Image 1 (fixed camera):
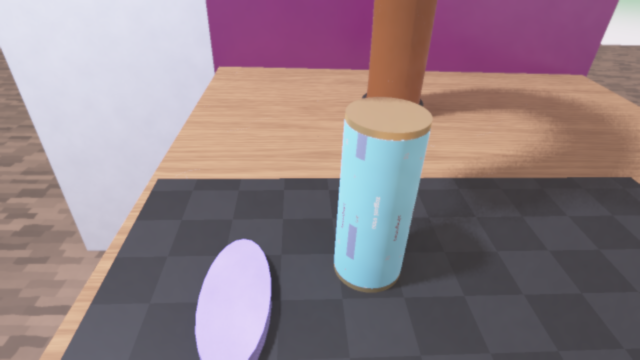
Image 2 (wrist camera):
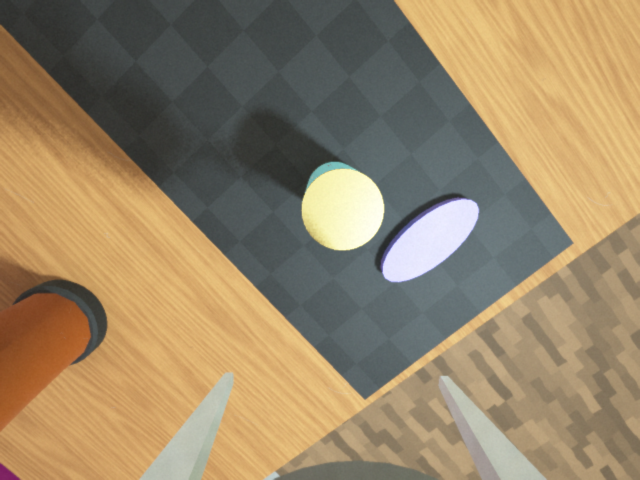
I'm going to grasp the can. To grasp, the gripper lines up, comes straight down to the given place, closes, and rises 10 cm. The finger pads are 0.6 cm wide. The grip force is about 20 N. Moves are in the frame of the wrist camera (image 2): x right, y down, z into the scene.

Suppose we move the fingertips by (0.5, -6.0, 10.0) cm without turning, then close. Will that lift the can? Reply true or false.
false

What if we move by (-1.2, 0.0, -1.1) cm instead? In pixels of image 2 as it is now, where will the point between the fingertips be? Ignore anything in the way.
(309, 388)

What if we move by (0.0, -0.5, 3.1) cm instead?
(333, 348)

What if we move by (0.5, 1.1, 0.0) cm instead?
(346, 403)

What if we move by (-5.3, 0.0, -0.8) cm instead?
(216, 385)

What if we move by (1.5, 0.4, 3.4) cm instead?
(360, 364)

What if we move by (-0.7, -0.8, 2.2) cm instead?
(320, 347)

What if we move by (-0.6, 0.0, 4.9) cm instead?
(321, 348)

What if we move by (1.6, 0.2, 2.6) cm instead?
(365, 364)
